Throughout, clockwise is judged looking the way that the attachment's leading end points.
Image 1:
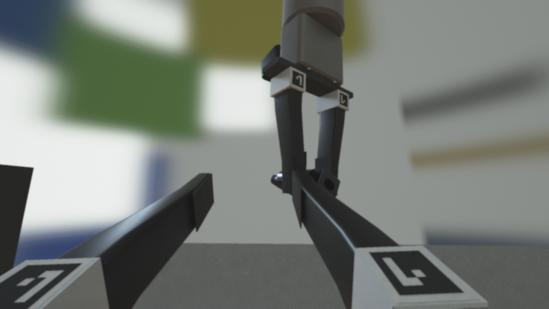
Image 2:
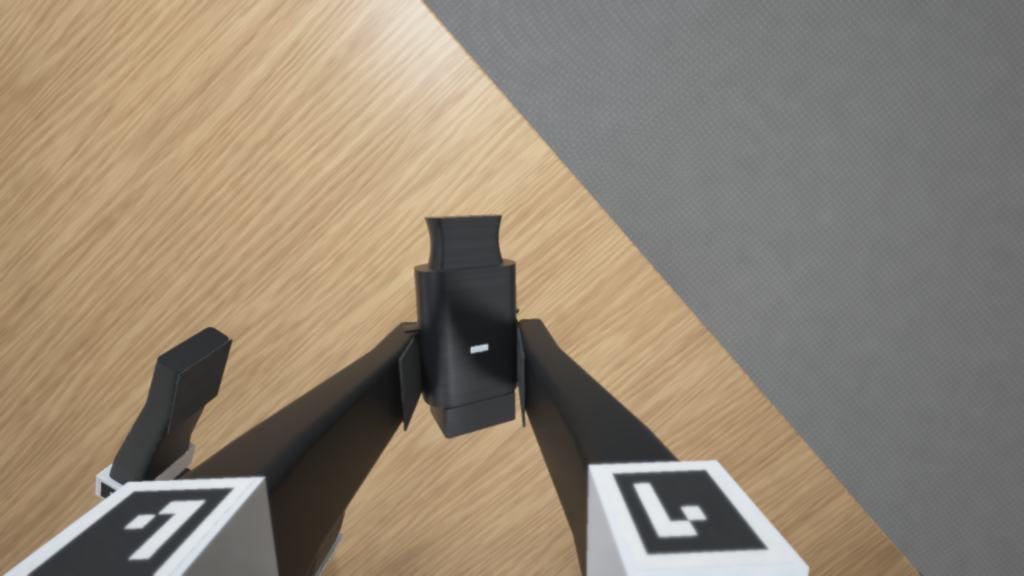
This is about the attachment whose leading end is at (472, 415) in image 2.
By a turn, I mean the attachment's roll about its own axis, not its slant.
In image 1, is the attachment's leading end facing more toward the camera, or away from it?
toward
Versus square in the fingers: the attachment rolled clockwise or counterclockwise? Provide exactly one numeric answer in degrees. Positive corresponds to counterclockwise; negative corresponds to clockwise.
25
